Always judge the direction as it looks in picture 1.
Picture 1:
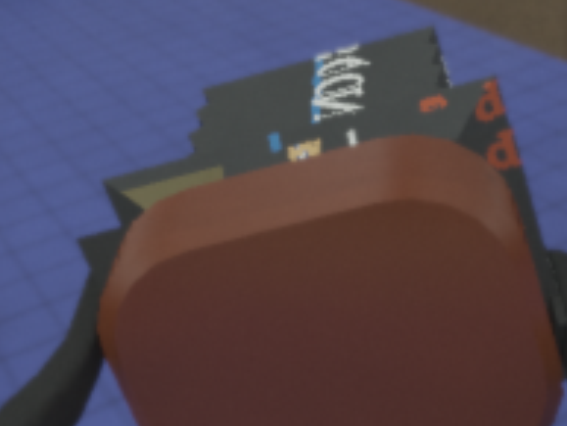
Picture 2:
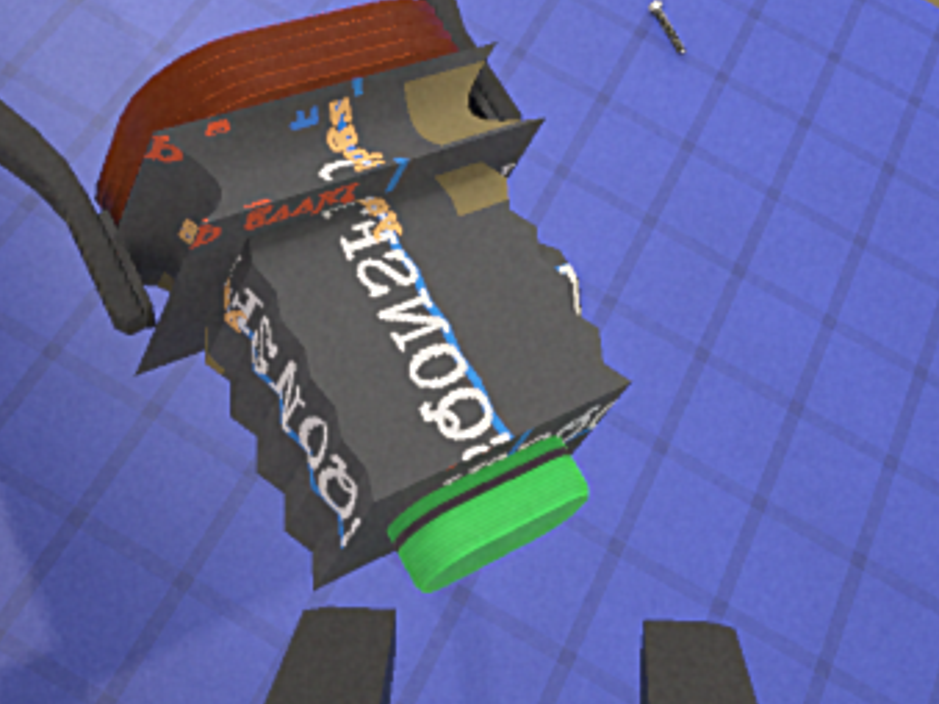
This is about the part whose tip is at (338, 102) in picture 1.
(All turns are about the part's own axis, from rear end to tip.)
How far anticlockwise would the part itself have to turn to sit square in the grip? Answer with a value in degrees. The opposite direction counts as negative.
-18
